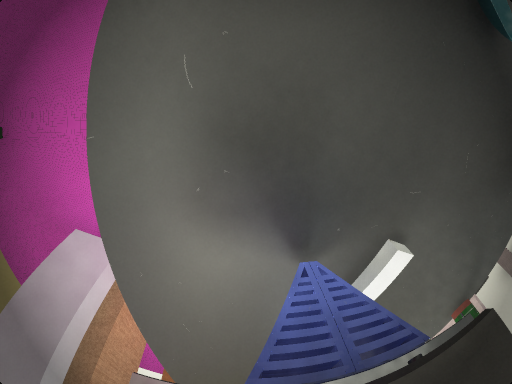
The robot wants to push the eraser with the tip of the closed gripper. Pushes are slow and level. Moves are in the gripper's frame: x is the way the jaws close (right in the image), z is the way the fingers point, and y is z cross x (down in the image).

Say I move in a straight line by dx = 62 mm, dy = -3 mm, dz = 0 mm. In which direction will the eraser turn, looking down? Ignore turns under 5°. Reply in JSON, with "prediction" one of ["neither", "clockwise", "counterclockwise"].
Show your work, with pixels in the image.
The push goes from [307, 268] to [398, 250].
In the image, it goes mostly right.
The center of mass is at [377, 277].
The push's line passes above the center of mass.
Pushing right, above the center of mass, turns it clockwise.
Answer: {"prediction": "clockwise"}
